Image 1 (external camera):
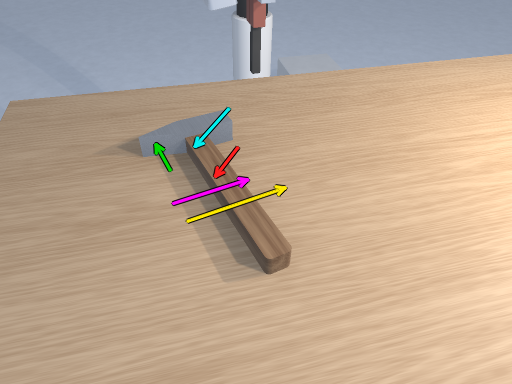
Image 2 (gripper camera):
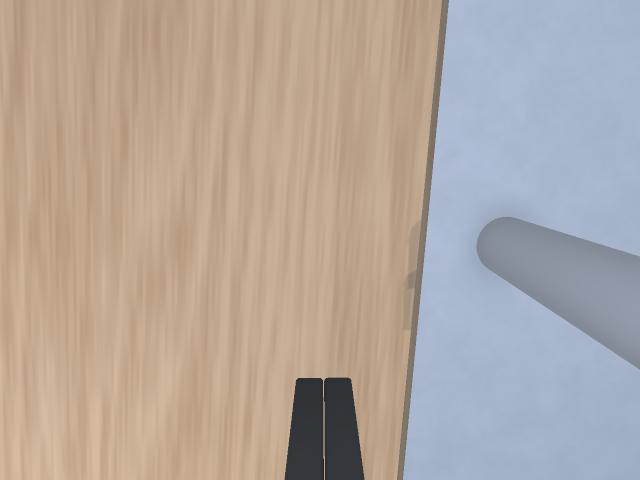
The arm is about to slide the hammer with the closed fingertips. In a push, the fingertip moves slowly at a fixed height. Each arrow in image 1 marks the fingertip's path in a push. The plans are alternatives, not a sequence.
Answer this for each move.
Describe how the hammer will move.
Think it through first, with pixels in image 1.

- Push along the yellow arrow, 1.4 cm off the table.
Center of mass: (198, 138)
Path: (187, 221) to (284, 187)
Looking along the push, its line passes 12.7 cm right of the center of mass.
Pushing on the right turns it counterclockwise.
Answer: It slides, and turns counterclockwise by about 30° (seen from above).

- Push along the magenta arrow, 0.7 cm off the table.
Center of mass: (198, 138)
Path: (173, 203) to (247, 179)
Looking along the push, its line passes 9.0 cm right of the center of mass.
Pushing on the right turns it counterclockwise.
Answer: It slides, and turns counterclockwise by about 25° (seen from above).
